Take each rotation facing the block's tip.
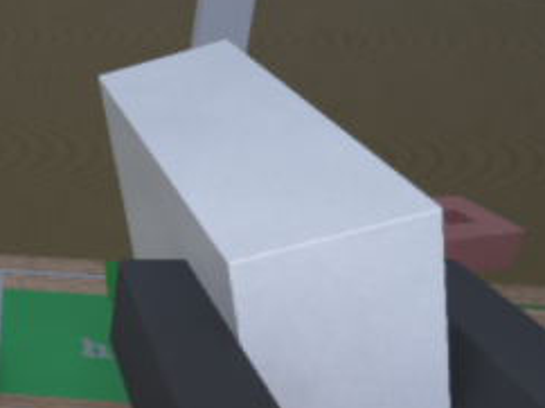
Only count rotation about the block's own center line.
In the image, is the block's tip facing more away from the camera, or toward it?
away
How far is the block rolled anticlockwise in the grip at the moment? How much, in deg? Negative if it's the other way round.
-17
